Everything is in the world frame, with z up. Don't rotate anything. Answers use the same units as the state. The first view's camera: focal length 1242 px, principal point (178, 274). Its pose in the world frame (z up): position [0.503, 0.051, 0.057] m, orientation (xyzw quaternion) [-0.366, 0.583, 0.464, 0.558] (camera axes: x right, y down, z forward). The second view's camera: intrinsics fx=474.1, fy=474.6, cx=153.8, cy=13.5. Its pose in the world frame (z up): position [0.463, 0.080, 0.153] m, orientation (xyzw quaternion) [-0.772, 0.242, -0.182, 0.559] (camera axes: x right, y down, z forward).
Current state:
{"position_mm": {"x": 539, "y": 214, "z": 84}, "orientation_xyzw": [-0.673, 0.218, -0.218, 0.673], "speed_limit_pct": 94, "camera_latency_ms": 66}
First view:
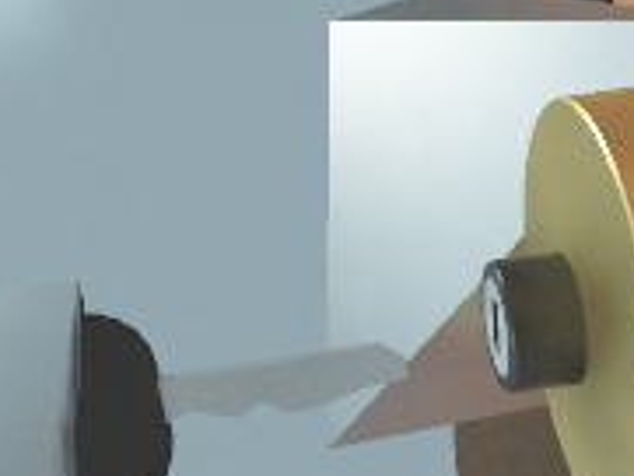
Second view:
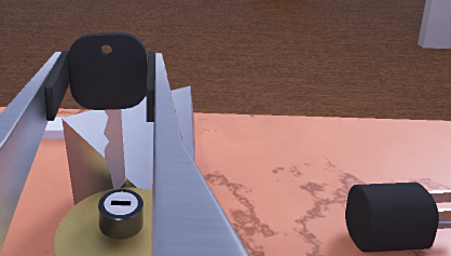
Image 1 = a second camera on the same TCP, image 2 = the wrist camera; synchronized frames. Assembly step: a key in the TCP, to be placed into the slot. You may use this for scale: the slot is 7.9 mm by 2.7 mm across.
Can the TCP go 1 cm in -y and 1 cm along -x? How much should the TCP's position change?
{"x": -10, "y": -10, "z": 0}
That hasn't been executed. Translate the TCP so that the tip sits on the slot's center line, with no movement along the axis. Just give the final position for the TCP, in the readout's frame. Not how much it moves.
{"x": 544, "y": 219, "z": 84}
